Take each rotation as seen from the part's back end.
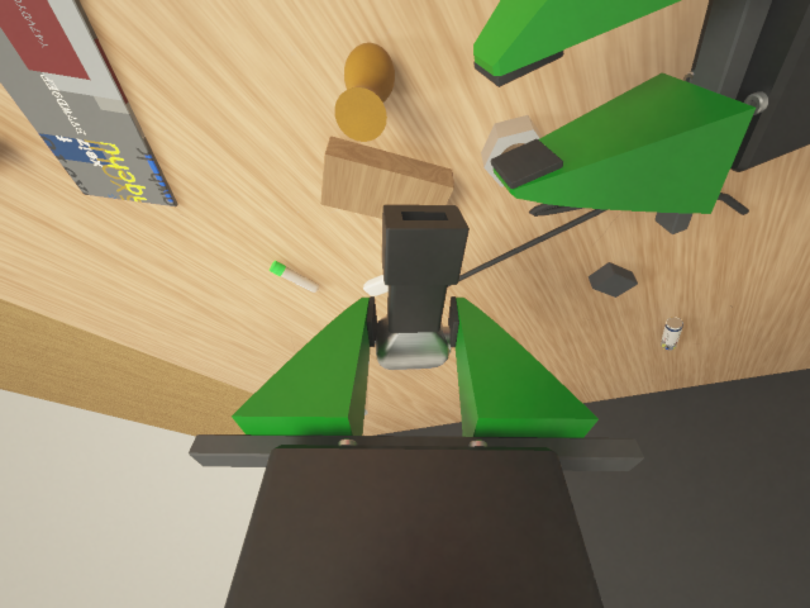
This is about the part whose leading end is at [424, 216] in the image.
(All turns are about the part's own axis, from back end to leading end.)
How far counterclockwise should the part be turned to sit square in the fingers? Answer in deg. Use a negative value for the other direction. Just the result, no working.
7
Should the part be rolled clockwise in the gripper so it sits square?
No
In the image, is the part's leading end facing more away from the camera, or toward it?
Toward
